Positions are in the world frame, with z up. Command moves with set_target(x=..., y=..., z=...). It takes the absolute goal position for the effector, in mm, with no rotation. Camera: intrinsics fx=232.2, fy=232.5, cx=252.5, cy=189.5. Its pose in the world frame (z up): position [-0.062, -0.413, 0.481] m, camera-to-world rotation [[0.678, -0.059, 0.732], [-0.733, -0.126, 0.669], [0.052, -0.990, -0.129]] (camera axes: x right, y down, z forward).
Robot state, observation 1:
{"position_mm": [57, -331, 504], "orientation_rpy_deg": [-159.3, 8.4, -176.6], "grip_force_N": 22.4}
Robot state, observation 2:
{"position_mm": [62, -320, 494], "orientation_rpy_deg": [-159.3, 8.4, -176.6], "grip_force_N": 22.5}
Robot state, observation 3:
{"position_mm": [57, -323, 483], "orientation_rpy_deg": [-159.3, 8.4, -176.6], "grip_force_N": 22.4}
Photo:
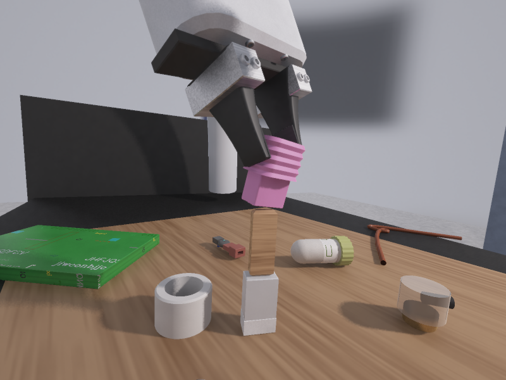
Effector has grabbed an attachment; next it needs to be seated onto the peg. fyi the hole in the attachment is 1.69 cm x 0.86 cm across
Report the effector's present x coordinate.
57
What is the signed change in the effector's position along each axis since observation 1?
[0, 8, -21]
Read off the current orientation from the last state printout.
[-159.3, 8.4, -176.6]
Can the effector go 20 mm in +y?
set_target(x=57, y=-303, z=483)
